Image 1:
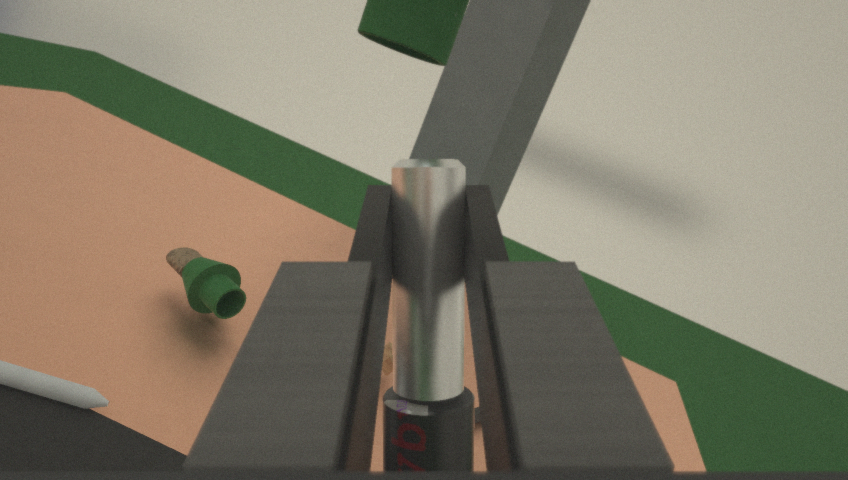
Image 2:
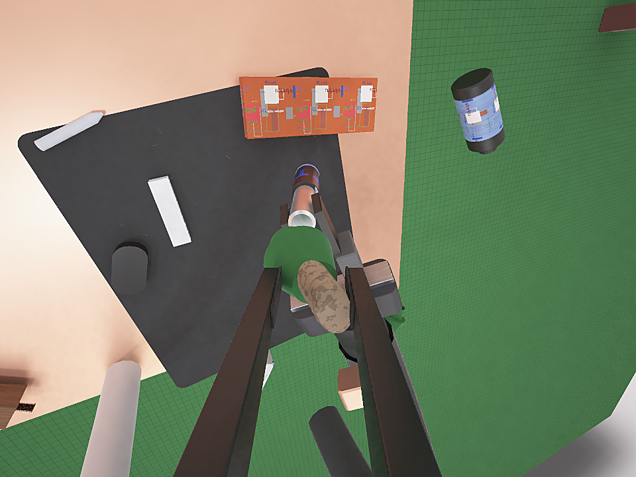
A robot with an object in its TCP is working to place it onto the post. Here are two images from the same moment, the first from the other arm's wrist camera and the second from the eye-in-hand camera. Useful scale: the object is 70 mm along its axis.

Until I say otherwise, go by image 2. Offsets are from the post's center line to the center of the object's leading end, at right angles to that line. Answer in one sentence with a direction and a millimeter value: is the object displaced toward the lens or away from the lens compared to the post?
It is displaced 2.6 mm away from the lens.
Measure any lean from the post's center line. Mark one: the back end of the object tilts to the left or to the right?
right
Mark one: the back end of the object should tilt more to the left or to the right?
left
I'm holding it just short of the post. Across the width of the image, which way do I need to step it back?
To the right.
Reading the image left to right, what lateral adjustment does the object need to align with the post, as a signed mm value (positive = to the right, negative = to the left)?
+6.2 mm
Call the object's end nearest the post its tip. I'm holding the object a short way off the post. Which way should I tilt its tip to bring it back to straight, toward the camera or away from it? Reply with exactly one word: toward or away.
toward
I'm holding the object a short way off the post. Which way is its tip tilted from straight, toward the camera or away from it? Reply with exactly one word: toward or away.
away
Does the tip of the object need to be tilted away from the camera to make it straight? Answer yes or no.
no
